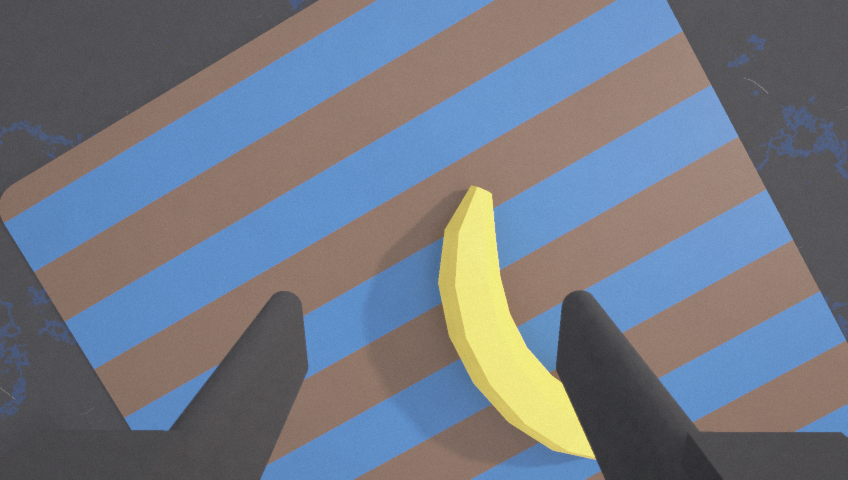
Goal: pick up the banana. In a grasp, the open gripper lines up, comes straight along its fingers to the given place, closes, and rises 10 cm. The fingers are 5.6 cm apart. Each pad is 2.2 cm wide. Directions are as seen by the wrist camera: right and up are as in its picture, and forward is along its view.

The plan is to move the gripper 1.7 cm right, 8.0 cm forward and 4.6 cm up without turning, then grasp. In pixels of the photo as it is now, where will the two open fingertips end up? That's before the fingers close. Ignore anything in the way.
(401, 178) and (540, 177)

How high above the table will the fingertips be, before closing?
1.8 cm

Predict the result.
The fingers miss it, and close on air.
